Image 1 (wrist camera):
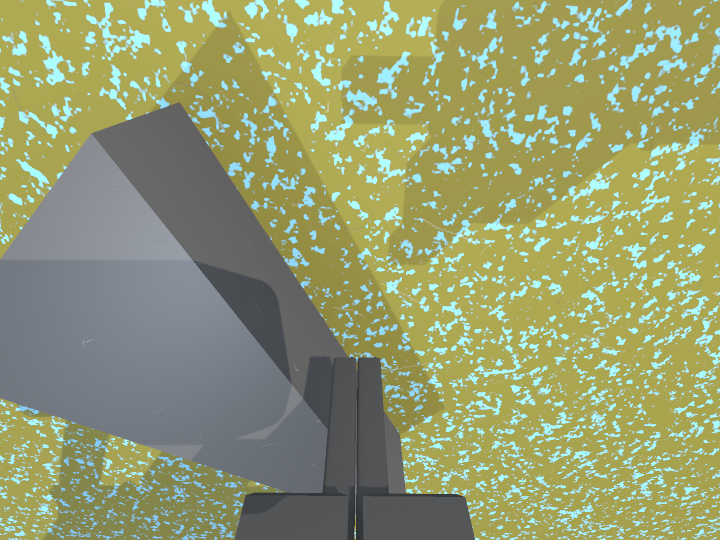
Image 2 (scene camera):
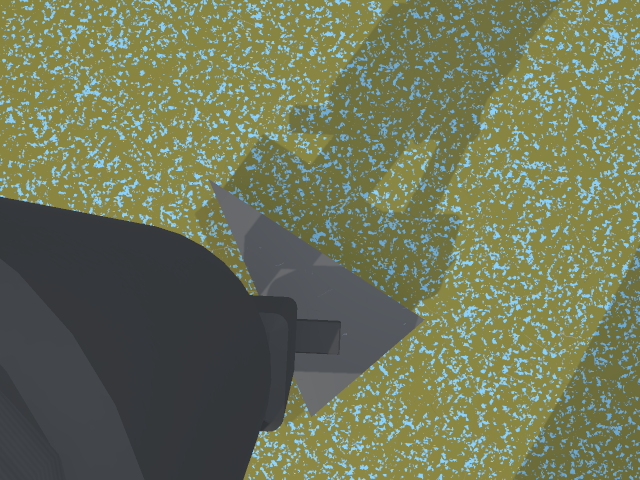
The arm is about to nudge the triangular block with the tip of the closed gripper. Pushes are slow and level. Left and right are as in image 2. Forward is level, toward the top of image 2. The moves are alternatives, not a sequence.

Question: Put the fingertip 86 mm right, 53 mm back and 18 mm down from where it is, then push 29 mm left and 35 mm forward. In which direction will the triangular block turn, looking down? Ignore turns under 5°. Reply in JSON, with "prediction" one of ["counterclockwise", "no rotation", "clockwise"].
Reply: {"prediction": "no rotation"}

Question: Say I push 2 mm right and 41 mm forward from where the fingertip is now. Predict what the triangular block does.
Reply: It slides, and turns clockwise by about 10° (seen from above).

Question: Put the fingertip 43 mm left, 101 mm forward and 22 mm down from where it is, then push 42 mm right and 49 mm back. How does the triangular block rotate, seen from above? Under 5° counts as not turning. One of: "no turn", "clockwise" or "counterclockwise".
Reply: no turn

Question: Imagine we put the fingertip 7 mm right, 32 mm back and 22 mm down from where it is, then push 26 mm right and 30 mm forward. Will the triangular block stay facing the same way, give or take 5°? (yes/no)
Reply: yes

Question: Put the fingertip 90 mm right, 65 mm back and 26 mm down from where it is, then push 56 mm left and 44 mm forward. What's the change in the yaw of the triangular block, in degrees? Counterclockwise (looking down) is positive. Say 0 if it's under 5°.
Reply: -21

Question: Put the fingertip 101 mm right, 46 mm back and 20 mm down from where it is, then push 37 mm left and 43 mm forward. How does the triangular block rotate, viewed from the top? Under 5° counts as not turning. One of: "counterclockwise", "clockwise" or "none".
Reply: counterclockwise

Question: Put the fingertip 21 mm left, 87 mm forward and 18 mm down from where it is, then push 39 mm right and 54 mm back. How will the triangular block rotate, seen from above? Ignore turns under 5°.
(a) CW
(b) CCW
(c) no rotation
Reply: b

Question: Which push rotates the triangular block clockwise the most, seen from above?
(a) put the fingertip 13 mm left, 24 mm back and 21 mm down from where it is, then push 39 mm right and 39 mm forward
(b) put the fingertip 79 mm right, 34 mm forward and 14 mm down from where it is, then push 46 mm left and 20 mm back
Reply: (a)

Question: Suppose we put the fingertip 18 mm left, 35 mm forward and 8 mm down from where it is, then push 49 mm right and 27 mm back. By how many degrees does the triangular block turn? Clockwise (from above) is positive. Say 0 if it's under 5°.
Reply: 22

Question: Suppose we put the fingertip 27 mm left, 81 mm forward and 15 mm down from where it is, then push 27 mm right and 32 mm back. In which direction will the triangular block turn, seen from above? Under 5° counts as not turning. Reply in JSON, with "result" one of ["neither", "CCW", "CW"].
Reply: {"result": "neither"}

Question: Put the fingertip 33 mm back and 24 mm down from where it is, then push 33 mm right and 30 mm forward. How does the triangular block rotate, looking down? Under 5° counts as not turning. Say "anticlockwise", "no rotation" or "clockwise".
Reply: no rotation
